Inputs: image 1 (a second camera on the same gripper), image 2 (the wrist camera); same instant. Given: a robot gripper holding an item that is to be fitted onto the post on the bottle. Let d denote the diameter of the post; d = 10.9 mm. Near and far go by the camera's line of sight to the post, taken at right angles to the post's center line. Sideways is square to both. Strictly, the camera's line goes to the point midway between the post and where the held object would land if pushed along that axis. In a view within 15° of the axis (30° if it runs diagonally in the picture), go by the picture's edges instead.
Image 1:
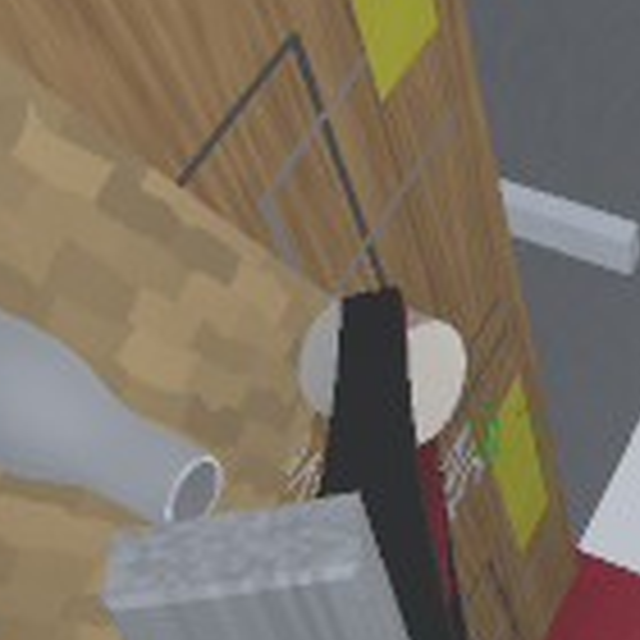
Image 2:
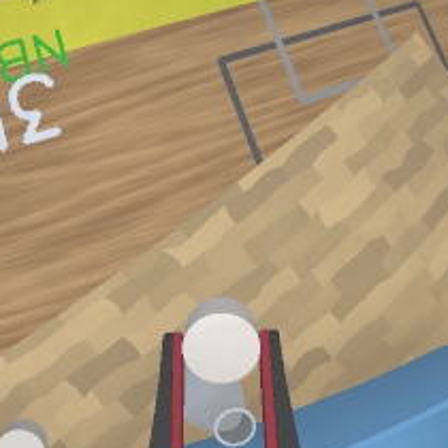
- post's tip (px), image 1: [195, 495]
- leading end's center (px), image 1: [345, 353]
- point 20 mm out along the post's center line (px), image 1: [332, 563]
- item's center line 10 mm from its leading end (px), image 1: [400, 377]
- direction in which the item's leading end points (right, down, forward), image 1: [-0.78, -0.23, 0.59]
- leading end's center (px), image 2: [220, 329]
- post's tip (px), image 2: [235, 427]
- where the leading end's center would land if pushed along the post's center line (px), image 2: [216, 327]
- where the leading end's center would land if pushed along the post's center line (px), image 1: [316, 341]
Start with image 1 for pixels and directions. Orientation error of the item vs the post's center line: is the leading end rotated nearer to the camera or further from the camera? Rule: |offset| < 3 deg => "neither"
further
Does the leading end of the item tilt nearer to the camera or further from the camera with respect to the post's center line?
further
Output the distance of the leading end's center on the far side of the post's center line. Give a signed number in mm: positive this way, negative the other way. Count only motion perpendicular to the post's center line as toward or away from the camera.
12
